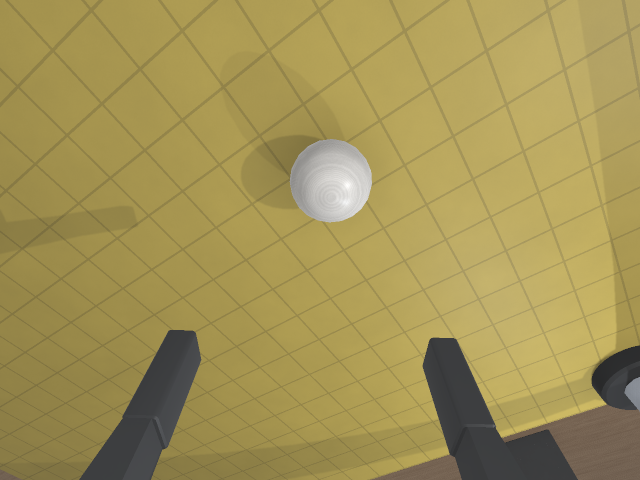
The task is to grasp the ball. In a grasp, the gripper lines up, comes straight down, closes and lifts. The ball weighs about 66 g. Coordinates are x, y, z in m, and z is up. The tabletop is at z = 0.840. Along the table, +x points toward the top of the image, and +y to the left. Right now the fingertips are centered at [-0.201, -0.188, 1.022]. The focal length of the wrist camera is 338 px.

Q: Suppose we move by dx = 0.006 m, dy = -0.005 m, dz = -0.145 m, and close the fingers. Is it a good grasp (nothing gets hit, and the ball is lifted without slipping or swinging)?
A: Yes.
